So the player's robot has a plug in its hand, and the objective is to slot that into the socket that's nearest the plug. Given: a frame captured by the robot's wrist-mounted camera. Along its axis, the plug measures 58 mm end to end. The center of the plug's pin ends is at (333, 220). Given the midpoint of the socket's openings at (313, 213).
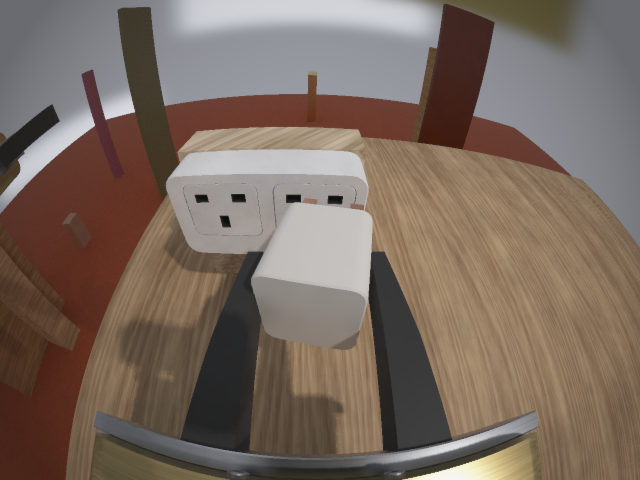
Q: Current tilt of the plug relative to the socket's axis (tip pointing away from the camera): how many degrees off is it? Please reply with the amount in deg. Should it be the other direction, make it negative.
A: 6
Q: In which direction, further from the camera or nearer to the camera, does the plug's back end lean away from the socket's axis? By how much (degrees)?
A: 6° nearer
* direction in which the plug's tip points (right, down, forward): [0.20, -0.63, 0.75]
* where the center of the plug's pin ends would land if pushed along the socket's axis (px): (331, 203)
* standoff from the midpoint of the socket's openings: 13.7 mm
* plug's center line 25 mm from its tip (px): (324, 254)
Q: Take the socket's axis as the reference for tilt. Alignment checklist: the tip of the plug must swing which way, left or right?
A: left
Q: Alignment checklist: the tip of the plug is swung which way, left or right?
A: right
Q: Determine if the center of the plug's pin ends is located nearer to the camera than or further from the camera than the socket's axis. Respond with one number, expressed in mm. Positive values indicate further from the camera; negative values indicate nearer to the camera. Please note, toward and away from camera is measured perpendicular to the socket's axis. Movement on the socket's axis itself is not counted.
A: -6.2
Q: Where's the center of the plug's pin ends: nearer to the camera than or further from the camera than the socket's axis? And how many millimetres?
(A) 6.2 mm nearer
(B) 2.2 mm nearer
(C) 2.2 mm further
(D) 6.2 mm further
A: A
